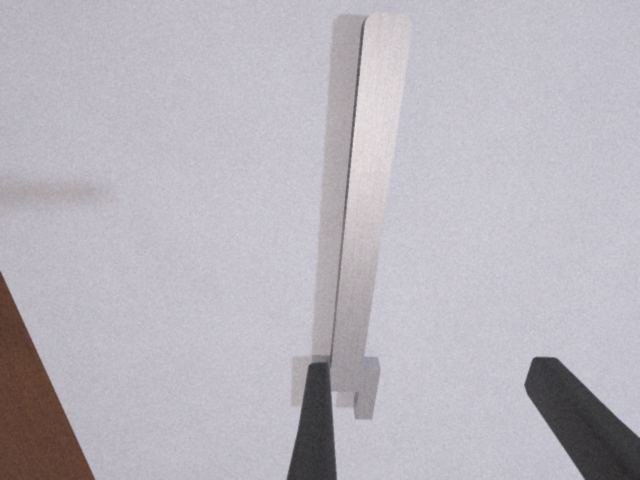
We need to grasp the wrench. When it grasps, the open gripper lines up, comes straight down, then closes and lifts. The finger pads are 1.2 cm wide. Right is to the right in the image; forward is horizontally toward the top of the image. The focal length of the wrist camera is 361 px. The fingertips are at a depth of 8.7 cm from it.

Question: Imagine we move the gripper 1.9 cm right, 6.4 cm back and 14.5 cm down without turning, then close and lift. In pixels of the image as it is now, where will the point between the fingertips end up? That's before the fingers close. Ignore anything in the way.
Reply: [381, 281]

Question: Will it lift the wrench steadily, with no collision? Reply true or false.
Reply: false

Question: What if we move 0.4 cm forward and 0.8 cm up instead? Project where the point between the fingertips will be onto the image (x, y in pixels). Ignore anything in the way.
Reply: [443, 391]

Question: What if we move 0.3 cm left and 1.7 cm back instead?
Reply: [408, 424]

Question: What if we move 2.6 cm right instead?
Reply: [537, 372]

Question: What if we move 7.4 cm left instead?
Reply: [116, 380]

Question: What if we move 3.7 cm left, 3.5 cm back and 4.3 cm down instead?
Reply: [290, 357]

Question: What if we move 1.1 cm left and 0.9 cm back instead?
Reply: [380, 403]

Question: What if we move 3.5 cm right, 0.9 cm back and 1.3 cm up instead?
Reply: [597, 444]

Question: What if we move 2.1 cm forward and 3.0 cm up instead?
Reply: [511, 427]
